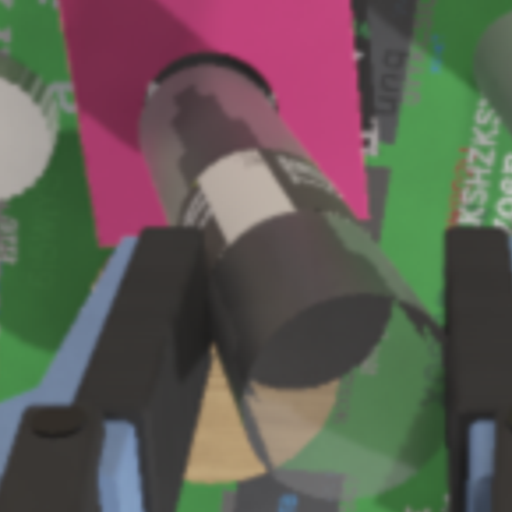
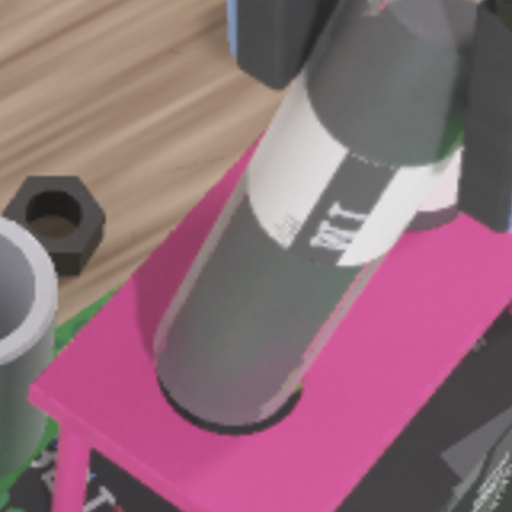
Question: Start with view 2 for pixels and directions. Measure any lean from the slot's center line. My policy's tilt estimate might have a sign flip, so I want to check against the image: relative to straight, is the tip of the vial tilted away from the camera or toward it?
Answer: The tip is tilted away from the camera.
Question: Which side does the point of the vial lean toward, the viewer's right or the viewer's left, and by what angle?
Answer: The viewer's left, 10°
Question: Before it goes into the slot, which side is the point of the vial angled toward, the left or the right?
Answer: It's angled toward the left.
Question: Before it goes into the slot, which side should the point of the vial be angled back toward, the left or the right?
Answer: It should be angled back toward the right.
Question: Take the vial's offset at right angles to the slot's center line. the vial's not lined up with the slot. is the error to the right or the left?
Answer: to the left
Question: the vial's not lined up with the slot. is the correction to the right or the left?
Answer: to the right
